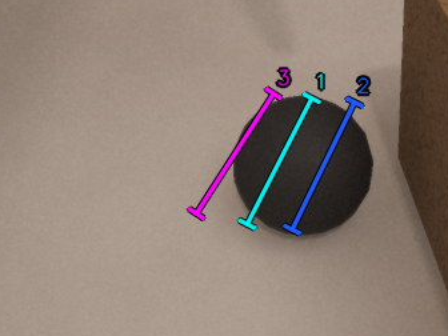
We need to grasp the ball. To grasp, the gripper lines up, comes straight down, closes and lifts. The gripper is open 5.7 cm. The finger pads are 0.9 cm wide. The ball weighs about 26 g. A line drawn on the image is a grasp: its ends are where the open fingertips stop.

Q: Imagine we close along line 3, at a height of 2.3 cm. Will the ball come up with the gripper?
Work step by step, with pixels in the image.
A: Open fingertips: (196, 213) and (273, 93)
Way in: clear.
The fingers overlap it by 1.1 cm from their tips.
They meet a corner or a slope.
That's too steep for friction to hold.
Answer: No.
